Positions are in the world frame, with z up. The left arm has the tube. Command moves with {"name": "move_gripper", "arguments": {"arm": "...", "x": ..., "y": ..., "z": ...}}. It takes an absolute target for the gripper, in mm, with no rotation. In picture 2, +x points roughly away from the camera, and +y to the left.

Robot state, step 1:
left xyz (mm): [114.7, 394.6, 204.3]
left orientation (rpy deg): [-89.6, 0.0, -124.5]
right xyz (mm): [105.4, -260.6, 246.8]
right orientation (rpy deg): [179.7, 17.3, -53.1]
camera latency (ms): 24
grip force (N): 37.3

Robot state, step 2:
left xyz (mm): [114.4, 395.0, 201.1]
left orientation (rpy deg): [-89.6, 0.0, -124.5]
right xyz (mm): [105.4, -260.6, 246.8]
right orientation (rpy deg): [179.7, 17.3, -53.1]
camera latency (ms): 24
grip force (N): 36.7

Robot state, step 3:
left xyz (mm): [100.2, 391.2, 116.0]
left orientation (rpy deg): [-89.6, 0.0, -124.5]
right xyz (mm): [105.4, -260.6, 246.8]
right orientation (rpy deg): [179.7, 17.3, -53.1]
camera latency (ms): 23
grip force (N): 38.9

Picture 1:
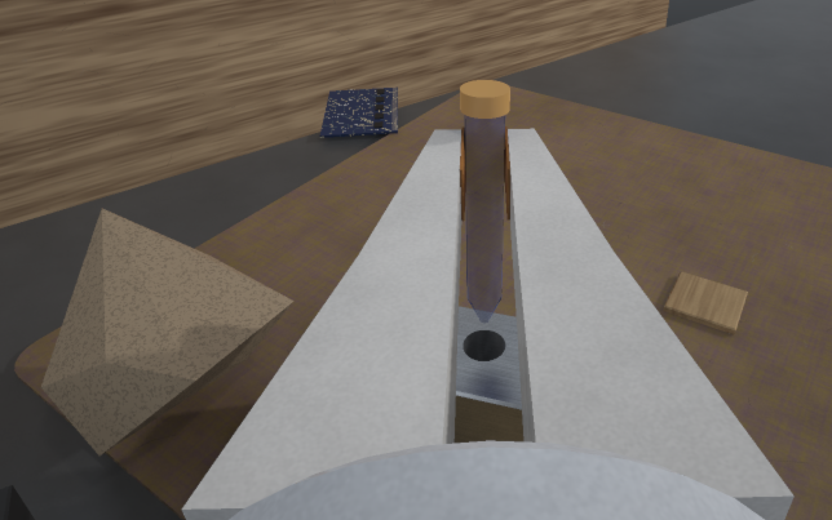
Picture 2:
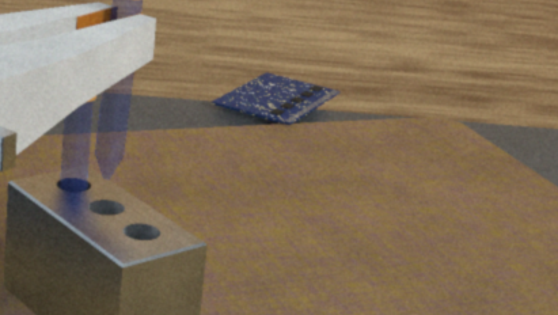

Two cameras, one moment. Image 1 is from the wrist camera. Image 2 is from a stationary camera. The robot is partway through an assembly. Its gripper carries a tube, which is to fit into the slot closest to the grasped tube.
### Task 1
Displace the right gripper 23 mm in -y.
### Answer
{"name": "move_gripper", "arguments": {"arm": "right", "x": 105.4, "y": -283.6, "z": 246.8}}
